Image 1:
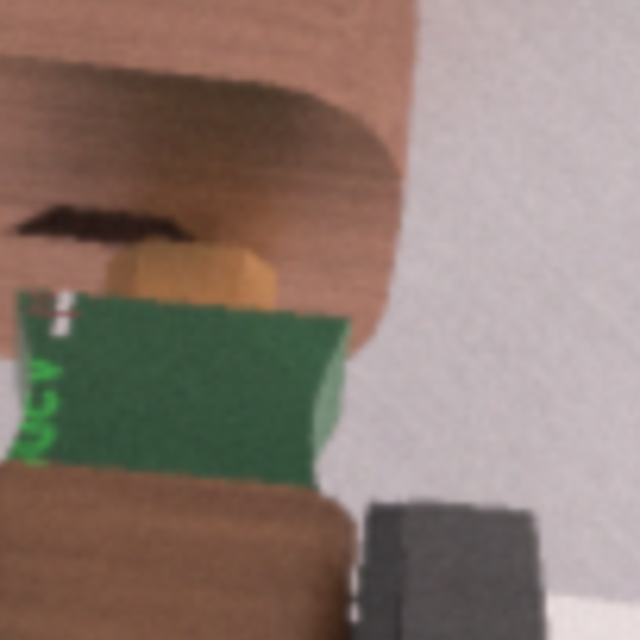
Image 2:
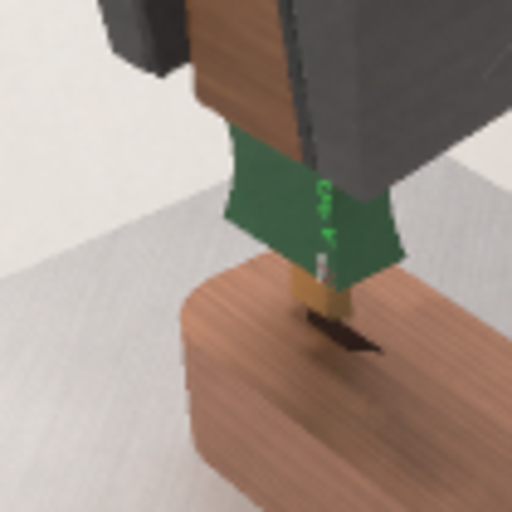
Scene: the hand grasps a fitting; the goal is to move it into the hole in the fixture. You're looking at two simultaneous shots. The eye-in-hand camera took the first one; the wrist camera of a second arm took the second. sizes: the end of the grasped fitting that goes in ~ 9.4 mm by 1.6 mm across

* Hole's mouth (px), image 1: (111, 228)
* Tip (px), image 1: (193, 252)
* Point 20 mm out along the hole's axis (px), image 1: (66, 502)
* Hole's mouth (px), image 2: (337, 330)
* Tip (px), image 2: (315, 304)
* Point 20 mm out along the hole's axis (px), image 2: (331, 152)
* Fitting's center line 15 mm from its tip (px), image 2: (310, 173)
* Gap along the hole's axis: 0.2 mm
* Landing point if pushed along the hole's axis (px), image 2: (316, 305)
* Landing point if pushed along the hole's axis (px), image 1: (193, 250)

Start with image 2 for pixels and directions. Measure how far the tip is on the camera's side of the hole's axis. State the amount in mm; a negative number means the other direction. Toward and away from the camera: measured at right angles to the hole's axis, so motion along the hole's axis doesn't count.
-4.3

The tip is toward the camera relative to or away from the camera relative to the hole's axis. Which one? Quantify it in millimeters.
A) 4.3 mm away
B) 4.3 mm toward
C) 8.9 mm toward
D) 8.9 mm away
A

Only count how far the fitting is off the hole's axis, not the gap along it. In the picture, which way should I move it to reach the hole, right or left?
right

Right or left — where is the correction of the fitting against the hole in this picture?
Right

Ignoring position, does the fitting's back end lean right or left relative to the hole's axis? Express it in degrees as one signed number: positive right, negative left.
0

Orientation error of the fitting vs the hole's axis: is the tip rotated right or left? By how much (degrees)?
0°
